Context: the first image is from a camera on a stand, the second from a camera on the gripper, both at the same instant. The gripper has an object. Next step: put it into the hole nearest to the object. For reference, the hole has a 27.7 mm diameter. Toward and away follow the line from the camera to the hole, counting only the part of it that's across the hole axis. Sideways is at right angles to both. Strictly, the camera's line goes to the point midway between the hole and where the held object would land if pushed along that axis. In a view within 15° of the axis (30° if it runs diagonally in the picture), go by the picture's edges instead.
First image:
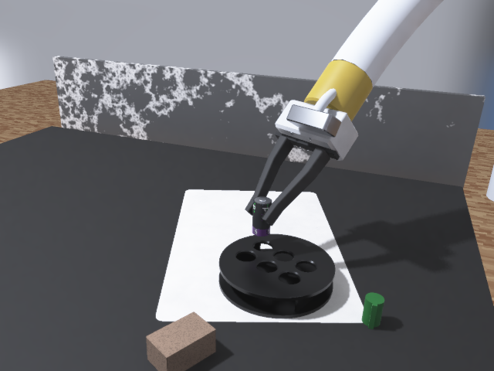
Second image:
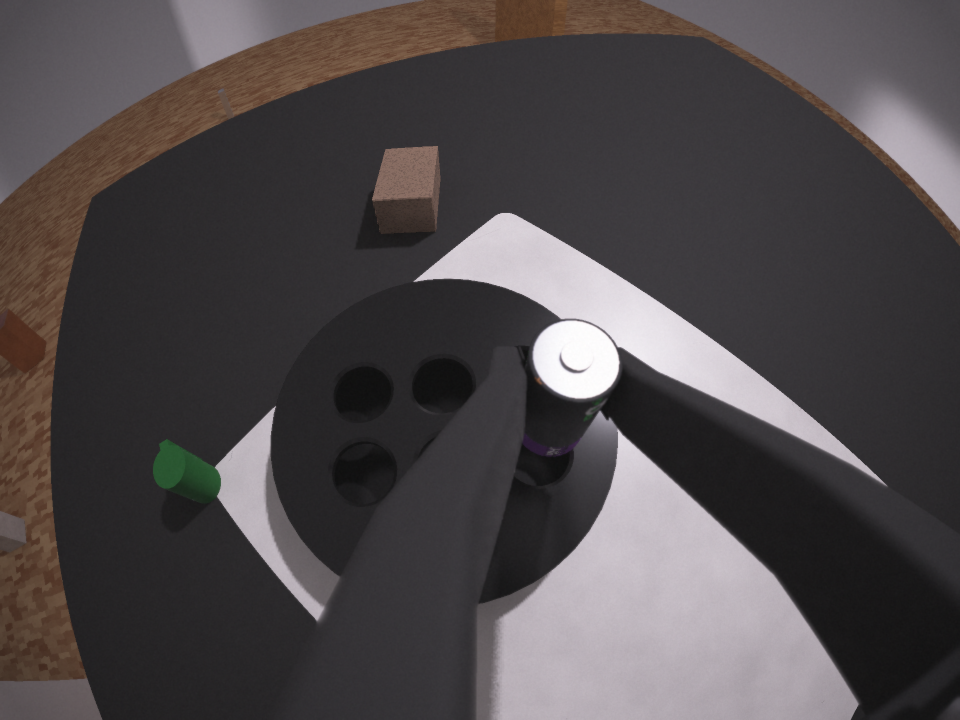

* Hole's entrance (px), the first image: [263, 245]
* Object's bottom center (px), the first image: [261, 232]
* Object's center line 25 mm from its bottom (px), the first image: [261, 216]
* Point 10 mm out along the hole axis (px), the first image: [263, 239]
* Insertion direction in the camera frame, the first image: [-0.04, 0.92, 0.39]
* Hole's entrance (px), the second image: [538, 453]
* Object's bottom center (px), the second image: [549, 423]
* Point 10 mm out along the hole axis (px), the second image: [541, 446]
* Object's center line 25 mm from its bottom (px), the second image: [560, 396]
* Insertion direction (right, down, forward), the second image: [0.00, 0.49, 0.87]
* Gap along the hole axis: 23.4 mm
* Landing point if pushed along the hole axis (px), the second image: [540, 442]
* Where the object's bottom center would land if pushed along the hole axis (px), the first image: [260, 246]

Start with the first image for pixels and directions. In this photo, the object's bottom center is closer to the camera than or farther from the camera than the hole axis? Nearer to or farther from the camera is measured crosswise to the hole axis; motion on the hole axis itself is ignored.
Closer

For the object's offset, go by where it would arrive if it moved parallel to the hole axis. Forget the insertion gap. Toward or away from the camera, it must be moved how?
Away from the camera

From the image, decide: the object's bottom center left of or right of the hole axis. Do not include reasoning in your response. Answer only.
Left

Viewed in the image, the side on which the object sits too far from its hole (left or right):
Left
